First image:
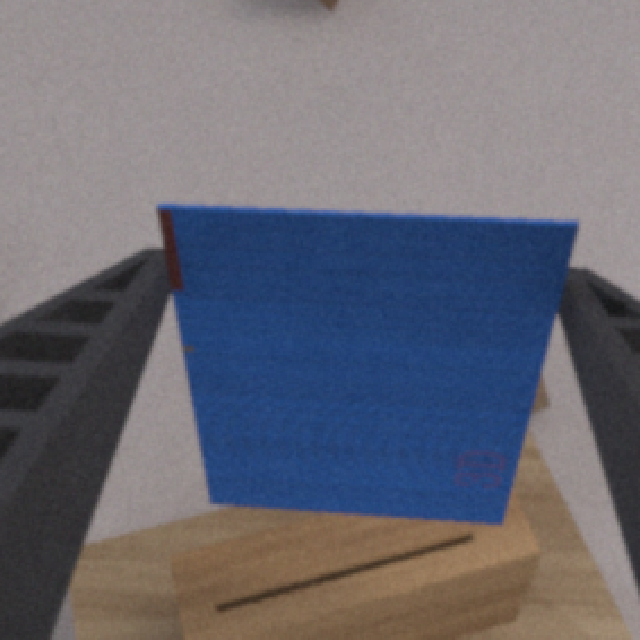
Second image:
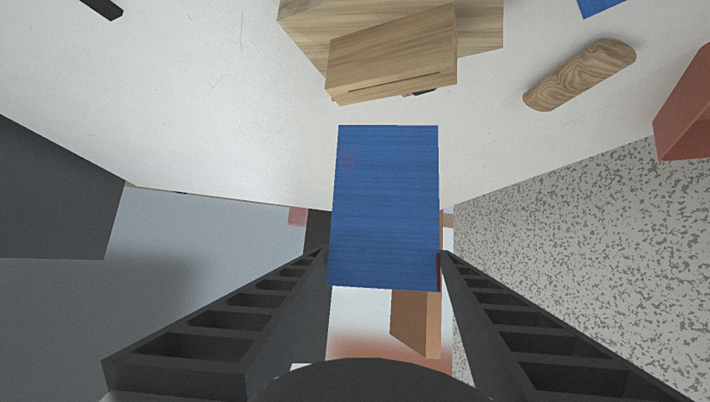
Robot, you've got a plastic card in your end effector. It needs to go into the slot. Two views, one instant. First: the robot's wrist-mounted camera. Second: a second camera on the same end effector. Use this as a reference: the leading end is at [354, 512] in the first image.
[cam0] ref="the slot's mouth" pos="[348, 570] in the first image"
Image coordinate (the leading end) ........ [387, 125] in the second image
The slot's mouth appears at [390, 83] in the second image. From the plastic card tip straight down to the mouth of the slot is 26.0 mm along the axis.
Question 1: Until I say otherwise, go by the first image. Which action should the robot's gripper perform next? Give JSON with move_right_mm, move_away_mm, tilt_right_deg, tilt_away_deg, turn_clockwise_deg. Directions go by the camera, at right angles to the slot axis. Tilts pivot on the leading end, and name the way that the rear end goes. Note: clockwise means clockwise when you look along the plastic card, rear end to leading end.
{"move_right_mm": 0.0, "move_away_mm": 0.1, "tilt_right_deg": 2, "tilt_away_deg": 1, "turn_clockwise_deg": -20}
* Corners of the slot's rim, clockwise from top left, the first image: [221, 602], [467, 534], [470, 540], [222, 609]
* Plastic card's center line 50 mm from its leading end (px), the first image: [358, 366]
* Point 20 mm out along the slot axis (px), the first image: [352, 526]
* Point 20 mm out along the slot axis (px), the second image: [388, 115]
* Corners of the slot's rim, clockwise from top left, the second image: [348, 91], [437, 72], [437, 74], [349, 92]
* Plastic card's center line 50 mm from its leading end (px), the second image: [384, 214]
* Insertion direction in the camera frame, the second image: [0.09, -0.97, 0.23]
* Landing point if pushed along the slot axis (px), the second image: [390, 83]
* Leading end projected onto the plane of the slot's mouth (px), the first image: [348, 571]

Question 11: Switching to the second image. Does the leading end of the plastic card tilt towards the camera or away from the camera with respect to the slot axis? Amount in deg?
Away, 0.8°
